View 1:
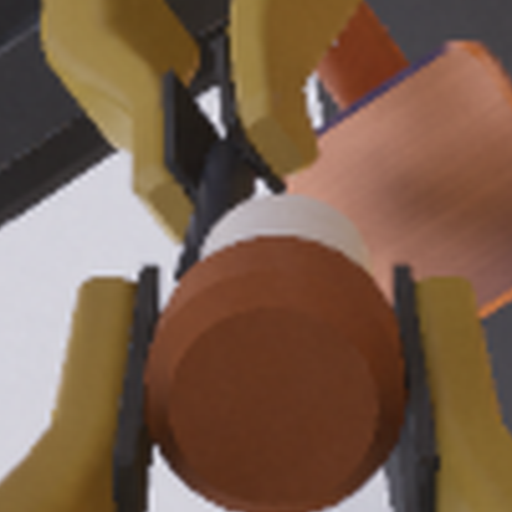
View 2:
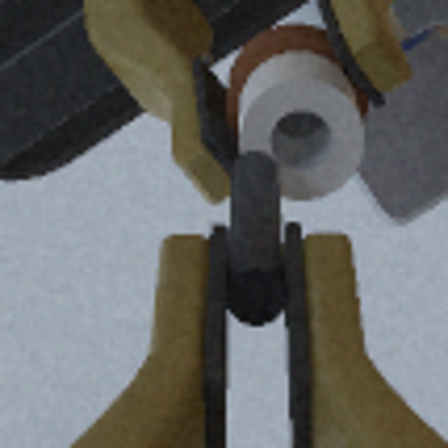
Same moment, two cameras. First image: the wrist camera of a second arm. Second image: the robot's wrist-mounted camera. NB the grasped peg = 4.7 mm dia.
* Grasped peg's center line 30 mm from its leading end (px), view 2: [256, 279]
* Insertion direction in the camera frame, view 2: [0.01, -0.22, 0.98]
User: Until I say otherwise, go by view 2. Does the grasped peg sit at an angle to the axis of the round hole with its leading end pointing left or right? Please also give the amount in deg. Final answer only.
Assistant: 0 degrees
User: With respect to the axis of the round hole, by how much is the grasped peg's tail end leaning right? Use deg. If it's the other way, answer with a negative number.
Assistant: 0
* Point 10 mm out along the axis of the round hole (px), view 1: [289, 237]
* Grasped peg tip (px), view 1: [207, 275]
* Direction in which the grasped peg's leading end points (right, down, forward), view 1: [-0.03, 0.19, -0.98]
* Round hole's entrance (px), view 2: [301, 140]
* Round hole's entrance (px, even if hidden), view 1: [285, 278]
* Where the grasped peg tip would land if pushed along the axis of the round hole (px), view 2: [255, 171]
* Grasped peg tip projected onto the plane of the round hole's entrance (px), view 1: [206, 278]
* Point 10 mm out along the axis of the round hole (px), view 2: [305, 168]
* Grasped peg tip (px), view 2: [255, 173]
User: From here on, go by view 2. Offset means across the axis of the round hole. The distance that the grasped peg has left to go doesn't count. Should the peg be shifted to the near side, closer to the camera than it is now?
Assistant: Yes
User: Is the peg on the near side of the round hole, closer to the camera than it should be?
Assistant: No
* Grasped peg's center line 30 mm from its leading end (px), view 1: [231, 169]
